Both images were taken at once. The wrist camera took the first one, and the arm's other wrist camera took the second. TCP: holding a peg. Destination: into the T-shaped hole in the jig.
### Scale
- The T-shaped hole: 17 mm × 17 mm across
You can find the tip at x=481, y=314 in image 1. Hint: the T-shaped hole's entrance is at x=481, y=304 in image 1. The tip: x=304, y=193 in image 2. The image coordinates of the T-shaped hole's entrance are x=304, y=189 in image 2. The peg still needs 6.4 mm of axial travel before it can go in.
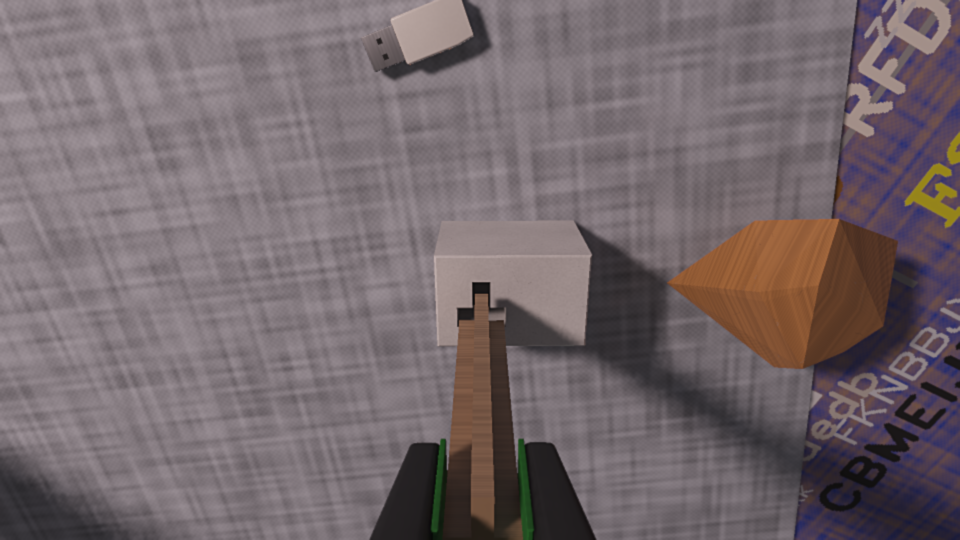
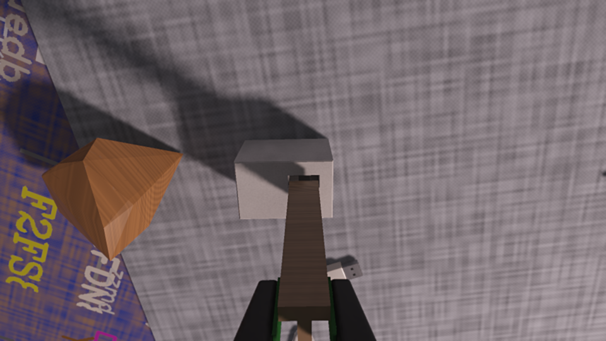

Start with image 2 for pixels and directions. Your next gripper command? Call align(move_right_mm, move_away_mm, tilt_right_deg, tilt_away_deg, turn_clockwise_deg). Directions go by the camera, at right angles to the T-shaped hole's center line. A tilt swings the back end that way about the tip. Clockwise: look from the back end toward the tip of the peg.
align(0.0, 0.5, 0, 0, 0)

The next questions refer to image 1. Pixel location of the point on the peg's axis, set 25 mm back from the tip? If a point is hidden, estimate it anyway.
x=481, y=353

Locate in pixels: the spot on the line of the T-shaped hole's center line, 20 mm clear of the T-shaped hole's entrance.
x=481, y=332

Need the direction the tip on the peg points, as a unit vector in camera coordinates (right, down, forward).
[0.00, -0.37, 0.93]

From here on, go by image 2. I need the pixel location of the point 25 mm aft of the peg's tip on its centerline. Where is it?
x=304, y=217

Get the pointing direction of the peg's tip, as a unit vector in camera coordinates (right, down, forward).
[0.00, -0.37, 0.93]

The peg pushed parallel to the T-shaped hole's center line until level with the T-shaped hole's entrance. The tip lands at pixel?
x=304, y=188

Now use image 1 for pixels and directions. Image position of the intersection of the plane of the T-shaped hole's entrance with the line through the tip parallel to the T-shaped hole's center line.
x=481, y=306
